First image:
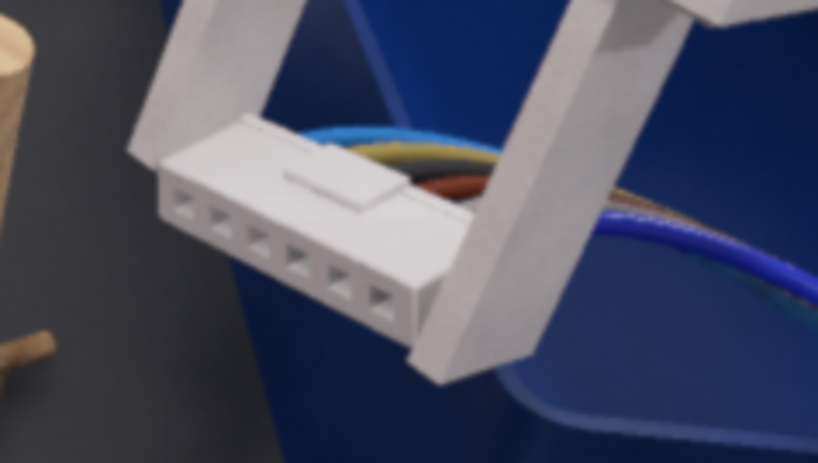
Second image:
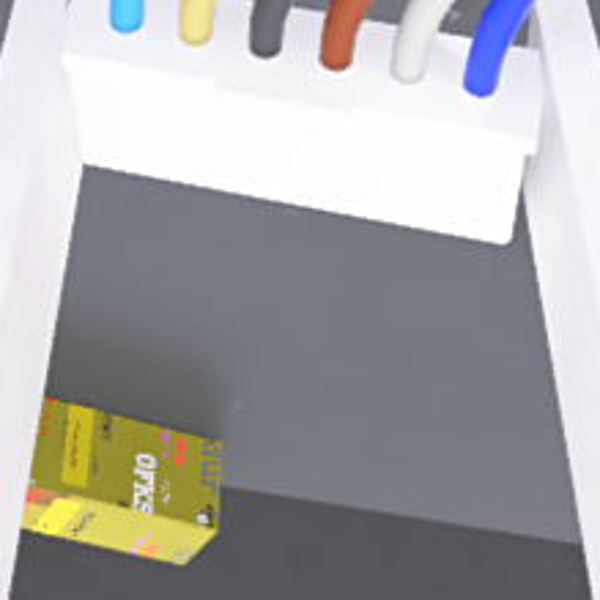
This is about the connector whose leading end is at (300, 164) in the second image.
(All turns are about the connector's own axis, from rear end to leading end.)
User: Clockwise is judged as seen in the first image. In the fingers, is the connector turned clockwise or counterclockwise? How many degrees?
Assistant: Counterclockwise, 12.7 degrees
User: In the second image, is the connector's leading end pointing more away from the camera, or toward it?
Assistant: Away
